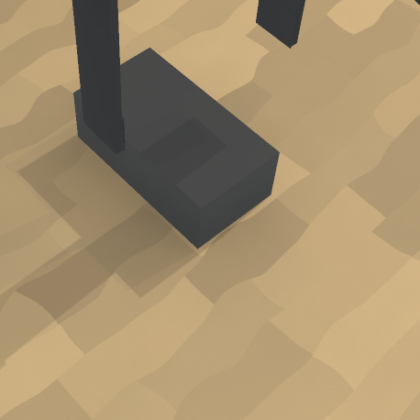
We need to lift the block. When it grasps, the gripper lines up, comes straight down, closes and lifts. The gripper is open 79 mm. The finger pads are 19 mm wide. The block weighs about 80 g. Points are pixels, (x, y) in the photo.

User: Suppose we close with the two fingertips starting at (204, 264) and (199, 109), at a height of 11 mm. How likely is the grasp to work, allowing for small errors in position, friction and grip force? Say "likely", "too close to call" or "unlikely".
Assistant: unlikely
